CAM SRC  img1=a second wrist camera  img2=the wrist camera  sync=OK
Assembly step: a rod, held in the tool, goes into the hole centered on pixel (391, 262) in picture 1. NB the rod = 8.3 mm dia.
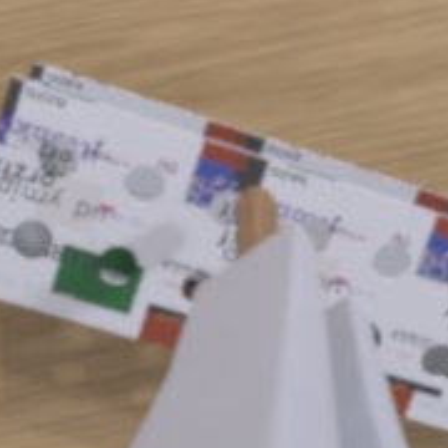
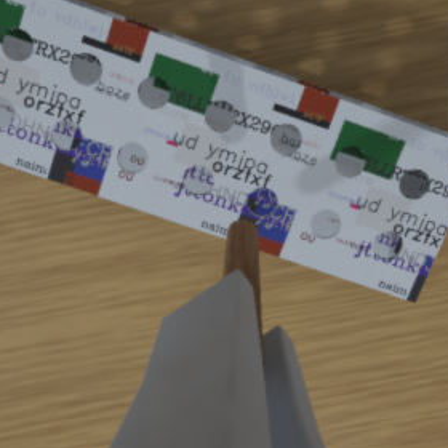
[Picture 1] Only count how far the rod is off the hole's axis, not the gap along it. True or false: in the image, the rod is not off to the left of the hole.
False
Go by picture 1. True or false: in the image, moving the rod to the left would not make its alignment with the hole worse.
False
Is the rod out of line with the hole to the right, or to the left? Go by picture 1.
left
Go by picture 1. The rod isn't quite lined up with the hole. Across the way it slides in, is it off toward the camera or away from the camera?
toward
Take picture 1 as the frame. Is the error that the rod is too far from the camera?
No
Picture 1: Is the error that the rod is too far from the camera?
No
